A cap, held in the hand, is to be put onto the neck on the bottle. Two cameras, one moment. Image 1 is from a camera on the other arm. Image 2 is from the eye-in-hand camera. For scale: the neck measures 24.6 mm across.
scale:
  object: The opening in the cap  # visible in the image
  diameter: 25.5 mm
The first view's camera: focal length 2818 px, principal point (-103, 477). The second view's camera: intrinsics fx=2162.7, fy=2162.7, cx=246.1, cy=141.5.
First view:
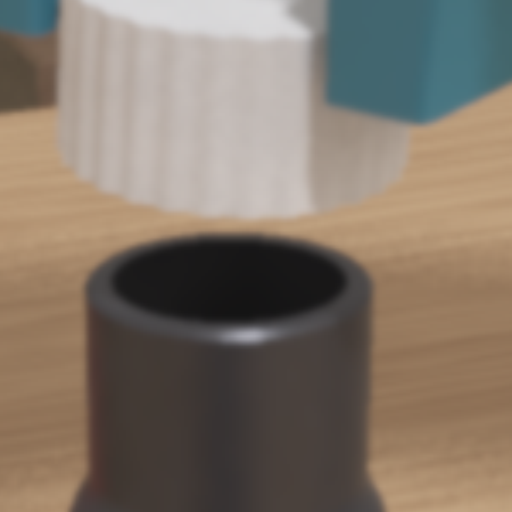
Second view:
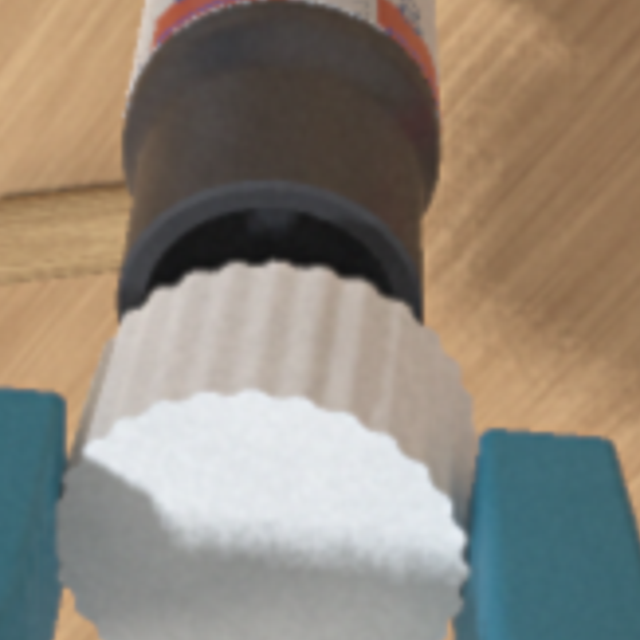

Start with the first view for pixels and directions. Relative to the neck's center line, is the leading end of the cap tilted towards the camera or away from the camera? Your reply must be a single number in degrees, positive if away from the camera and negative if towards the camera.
3
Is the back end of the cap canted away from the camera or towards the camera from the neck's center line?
Towards
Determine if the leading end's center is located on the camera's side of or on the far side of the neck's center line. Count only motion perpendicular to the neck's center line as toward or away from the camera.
Far side
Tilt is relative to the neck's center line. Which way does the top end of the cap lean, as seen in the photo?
Right
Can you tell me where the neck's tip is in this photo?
(228, 279)
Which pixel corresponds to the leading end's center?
(230, 149)
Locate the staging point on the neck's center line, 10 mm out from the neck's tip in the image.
(229, 167)
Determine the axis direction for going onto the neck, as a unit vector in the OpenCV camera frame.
[0.04, 0.90, 0.43]
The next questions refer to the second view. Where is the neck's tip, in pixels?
(269, 312)
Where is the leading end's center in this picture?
(281, 422)
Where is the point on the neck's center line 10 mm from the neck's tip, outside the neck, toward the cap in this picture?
(264, 392)
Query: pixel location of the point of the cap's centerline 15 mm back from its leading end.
(257, 557)
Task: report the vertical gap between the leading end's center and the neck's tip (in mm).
11 mm
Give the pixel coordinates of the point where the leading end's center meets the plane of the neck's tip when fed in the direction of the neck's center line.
(286, 335)
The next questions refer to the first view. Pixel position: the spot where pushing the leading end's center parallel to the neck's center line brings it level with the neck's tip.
(229, 268)
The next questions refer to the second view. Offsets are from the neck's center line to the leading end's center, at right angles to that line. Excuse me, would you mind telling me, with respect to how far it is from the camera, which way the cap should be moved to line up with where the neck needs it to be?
Nearer the camera
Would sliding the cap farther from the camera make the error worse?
Yes
